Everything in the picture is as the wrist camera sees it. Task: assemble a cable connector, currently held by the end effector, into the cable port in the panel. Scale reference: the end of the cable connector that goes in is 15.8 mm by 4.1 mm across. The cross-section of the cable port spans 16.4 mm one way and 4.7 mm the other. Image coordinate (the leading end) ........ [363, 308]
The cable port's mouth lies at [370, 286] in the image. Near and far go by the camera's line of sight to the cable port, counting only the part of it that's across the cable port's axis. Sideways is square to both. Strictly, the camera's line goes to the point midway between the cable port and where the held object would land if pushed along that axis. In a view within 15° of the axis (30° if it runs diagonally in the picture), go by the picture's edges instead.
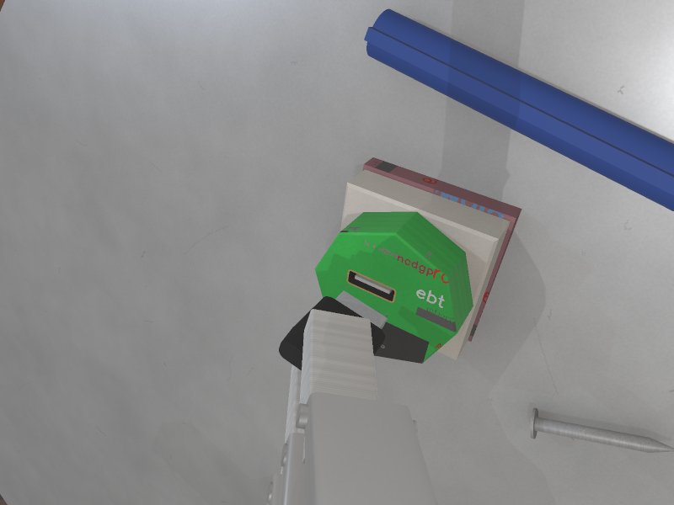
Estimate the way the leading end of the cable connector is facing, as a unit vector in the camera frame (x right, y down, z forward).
[0.51, -0.45, 0.73]

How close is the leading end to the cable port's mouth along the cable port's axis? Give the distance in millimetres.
11.0 mm

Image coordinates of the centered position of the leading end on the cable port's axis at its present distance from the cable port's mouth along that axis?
[354, 304]

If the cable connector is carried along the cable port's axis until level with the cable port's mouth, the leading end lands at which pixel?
[379, 289]

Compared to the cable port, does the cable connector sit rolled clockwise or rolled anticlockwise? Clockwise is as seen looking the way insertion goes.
clockwise

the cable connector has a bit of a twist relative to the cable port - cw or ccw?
cw

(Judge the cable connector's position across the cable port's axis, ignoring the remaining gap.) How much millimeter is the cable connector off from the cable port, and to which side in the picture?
2.9 mm to the right

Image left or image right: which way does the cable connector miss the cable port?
Image right
